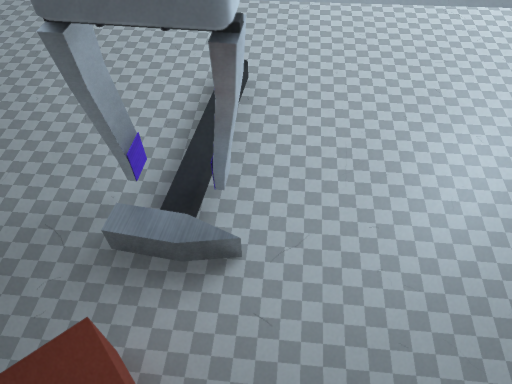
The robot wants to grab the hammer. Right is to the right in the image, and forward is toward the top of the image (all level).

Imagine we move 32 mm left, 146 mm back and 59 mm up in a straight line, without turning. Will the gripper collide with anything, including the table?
No.
